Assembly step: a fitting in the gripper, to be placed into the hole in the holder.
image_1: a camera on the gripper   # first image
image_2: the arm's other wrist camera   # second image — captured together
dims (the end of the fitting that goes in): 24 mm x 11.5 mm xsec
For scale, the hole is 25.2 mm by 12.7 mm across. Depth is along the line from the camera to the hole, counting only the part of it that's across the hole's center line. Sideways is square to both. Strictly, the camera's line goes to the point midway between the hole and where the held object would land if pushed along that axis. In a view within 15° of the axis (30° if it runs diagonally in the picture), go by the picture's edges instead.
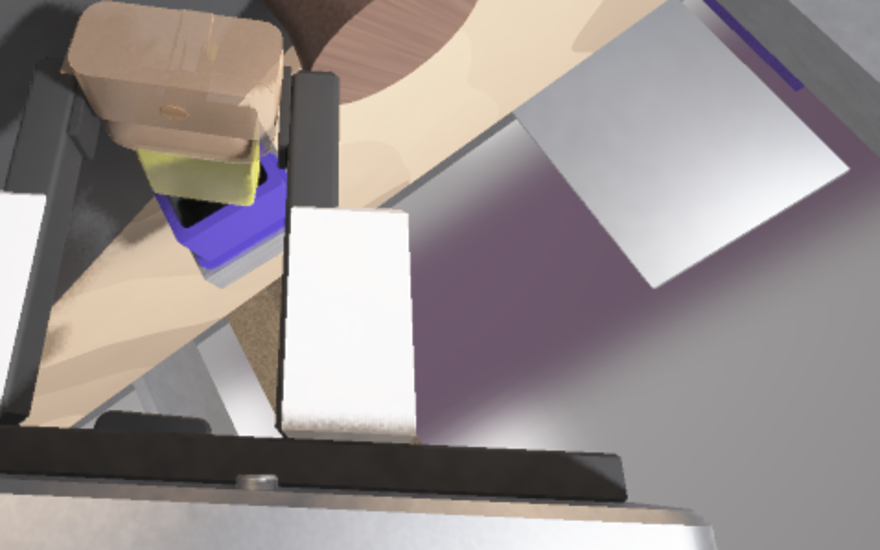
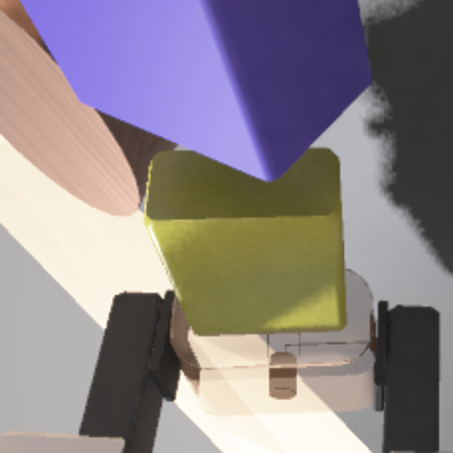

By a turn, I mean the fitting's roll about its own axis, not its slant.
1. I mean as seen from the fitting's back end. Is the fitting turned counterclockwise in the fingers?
no

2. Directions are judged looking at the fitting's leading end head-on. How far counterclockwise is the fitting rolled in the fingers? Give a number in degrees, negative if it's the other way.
6

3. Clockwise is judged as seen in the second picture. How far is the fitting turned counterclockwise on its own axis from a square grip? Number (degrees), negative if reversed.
6

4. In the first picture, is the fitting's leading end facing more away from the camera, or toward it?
away

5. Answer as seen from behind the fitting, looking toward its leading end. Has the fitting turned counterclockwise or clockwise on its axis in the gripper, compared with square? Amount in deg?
clockwise, 6°
